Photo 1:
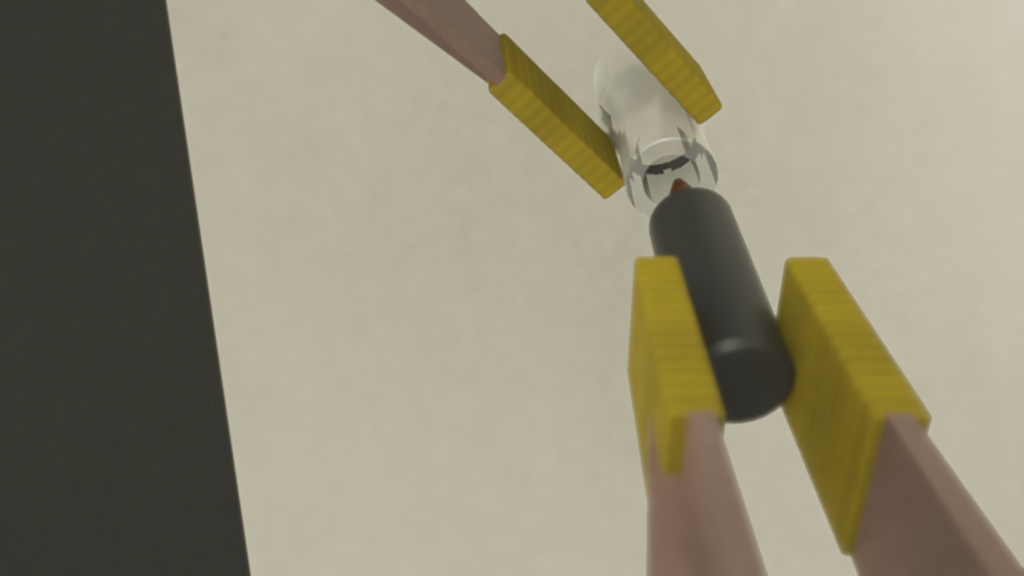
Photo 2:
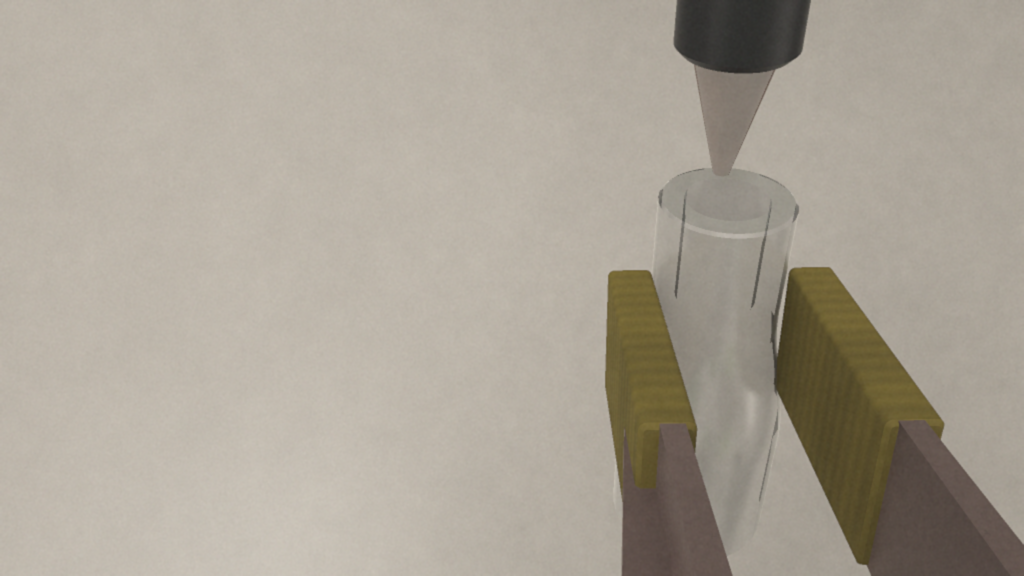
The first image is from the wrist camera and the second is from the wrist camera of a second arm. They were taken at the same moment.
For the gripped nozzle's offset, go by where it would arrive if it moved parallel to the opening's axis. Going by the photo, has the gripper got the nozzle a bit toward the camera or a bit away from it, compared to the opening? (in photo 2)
A bit toward the camera, 1.3 mm.
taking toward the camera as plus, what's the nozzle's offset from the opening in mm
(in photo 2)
+1.3 mm
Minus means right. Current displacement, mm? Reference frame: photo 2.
1.3 mm
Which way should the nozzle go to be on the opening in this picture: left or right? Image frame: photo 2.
right
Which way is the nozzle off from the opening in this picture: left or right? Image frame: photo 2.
left
